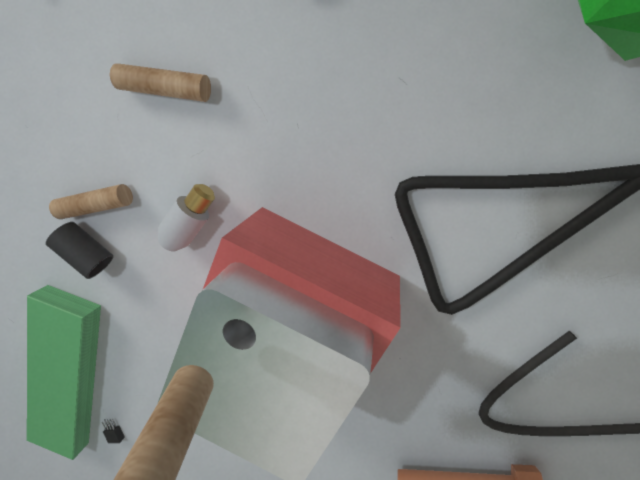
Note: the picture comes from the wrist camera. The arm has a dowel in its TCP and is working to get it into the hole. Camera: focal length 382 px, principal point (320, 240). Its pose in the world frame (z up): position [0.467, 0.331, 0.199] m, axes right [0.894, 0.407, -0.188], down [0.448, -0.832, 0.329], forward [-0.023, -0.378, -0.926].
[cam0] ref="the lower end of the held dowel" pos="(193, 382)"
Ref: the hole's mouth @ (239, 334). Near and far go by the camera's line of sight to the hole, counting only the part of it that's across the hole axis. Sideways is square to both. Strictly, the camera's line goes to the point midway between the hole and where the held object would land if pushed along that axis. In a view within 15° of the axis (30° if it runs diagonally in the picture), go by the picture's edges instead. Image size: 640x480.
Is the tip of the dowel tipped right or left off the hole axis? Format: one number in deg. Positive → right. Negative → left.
-8
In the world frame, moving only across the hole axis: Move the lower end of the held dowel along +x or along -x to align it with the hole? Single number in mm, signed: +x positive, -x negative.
+4
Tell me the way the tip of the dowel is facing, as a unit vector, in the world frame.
[-0.15, -0.10, -0.98]
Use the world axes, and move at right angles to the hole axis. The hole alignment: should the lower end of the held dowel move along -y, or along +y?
+y
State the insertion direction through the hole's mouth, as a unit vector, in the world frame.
[0.00, 0.00, -1.00]
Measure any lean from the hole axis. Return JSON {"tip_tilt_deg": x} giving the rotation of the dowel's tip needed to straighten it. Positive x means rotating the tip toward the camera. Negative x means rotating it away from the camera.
{"tip_tilt_deg": 7}
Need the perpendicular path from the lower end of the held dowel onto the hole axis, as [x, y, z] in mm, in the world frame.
[3.5, 0.9, 0.0]
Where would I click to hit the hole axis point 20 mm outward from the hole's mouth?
(216, 367)
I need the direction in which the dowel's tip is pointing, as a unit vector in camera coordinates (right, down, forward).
[0.01, -0.31, 0.95]
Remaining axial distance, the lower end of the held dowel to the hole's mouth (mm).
29 mm
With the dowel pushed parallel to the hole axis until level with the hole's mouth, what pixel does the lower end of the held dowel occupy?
(230, 332)
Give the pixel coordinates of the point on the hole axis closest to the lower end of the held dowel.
(204, 385)
